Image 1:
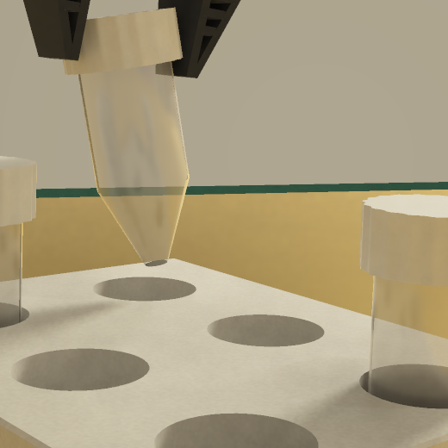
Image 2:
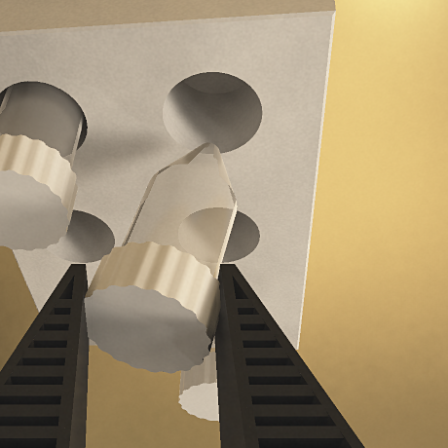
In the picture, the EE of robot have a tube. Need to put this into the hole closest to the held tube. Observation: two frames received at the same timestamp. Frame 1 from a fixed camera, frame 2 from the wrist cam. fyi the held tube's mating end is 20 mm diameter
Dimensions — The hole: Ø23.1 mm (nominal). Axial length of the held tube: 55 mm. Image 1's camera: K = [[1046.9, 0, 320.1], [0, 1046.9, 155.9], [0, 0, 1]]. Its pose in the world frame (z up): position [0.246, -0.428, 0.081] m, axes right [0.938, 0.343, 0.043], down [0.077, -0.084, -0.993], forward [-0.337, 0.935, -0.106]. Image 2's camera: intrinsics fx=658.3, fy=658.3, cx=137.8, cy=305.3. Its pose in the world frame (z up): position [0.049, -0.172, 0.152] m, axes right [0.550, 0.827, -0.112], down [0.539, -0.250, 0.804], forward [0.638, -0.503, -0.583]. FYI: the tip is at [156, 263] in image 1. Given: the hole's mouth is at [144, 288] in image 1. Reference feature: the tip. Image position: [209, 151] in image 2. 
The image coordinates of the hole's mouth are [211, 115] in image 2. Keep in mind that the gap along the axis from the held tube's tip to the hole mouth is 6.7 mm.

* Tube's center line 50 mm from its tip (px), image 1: [119, 37]
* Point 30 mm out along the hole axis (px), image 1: [148, 155]
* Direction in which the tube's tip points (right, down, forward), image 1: [0.13, 0.98, 0.16]
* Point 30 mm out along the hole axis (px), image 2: [205, 208]
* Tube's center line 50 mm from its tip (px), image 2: [150, 312]
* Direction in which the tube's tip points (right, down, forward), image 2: [0.28, -0.74, 0.61]
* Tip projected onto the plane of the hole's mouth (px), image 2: [210, 132]
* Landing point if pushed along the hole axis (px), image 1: [155, 293]
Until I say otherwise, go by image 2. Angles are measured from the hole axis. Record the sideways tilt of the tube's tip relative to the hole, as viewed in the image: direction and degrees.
Right, 10°
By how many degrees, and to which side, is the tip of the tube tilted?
10° to the right
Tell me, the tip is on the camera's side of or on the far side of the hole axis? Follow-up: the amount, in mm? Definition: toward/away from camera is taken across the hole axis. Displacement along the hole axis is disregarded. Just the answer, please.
Far side, 5.0 mm
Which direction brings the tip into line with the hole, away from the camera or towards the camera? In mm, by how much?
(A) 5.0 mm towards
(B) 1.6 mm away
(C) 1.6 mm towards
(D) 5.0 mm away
A
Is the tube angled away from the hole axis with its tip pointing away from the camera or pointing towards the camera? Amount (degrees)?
Away, 3°
